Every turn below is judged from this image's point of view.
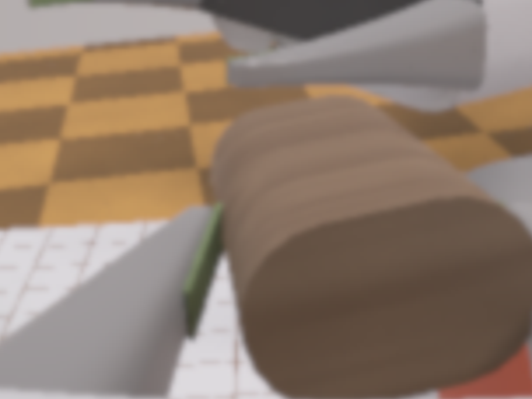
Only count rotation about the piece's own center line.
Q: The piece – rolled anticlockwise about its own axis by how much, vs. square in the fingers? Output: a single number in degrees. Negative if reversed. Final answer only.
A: 9
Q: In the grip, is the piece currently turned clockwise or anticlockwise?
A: anticlockwise
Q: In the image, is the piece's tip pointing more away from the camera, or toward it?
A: away
